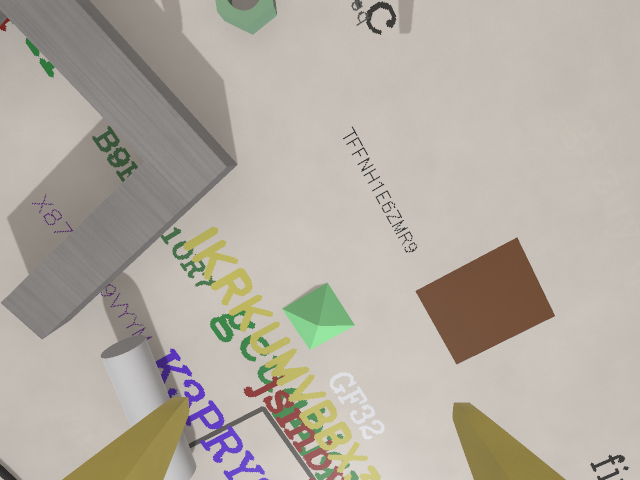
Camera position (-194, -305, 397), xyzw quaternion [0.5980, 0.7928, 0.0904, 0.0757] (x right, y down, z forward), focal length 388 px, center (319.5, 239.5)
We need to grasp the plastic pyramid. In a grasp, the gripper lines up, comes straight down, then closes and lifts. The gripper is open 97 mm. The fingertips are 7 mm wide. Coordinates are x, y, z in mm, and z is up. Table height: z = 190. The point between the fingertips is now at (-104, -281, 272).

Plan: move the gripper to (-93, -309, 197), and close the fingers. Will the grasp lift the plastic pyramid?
No.

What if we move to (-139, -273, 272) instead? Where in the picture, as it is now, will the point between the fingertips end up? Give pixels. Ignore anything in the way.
(369, 327)

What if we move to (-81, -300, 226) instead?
(271, 375)

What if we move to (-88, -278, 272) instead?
(314, 443)

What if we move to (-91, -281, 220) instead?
(314, 360)
